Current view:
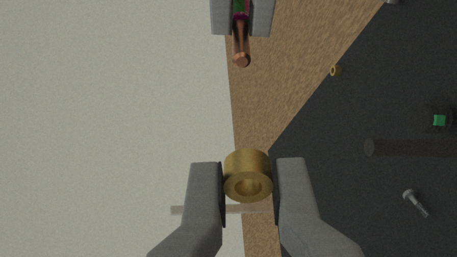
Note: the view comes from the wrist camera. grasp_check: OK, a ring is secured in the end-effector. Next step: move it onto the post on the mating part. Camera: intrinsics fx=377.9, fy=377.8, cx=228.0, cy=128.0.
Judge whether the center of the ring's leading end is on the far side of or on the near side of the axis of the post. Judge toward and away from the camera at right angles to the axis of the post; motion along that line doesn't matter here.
Far side
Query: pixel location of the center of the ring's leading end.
[247, 164]
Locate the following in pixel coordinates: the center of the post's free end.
[241, 61]
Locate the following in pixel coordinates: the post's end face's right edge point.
[247, 61]
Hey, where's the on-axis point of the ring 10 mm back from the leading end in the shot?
[248, 185]
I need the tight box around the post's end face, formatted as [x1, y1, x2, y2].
[235, 56, 247, 67]
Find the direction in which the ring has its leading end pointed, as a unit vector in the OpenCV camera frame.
[0.00, -0.67, 0.74]
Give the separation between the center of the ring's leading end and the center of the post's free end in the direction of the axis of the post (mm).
63 mm
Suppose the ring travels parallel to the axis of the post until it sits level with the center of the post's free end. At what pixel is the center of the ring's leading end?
[241, 68]
